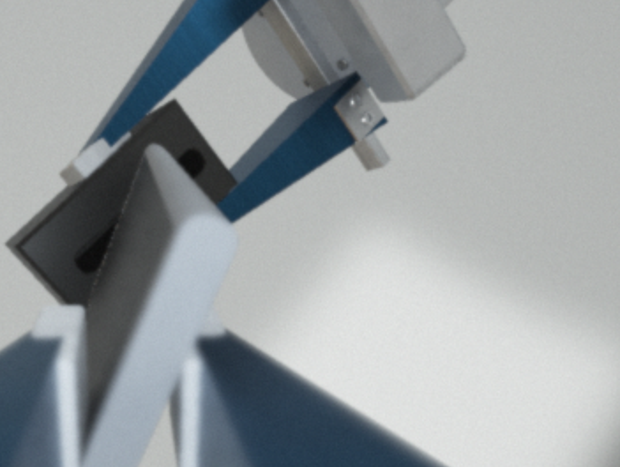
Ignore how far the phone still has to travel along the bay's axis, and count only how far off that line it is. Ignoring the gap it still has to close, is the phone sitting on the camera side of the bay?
Yes
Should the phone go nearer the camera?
No
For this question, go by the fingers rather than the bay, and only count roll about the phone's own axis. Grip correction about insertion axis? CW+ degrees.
-21.9°
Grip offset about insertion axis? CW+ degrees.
+21.9°
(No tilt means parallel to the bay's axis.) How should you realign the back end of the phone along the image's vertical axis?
Tilt it up
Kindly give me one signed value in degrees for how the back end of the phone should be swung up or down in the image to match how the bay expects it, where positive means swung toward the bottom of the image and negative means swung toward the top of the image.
-9.6°
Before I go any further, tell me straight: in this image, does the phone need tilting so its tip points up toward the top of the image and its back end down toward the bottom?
No
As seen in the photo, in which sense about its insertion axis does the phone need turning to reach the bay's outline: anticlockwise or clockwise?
clockwise
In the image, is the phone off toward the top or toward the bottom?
Bottom
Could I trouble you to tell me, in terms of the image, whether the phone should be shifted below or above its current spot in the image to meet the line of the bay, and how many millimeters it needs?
Above, 6 mm
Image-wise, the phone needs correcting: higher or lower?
Higher
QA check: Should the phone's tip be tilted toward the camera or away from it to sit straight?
The tip should be tilted 15.2° toward the camera.
